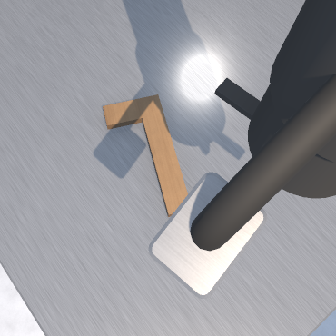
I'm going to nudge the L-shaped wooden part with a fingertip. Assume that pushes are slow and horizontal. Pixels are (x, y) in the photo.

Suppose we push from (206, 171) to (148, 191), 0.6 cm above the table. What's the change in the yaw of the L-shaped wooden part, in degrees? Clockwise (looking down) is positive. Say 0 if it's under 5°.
26
